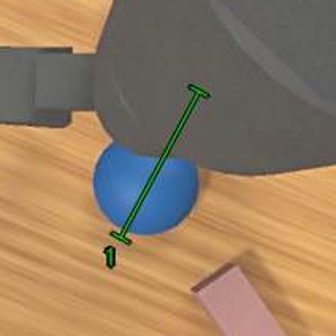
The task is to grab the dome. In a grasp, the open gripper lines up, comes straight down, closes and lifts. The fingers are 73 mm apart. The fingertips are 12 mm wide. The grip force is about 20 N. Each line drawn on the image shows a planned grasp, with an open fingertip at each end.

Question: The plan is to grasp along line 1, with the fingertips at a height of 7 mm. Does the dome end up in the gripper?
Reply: Yes
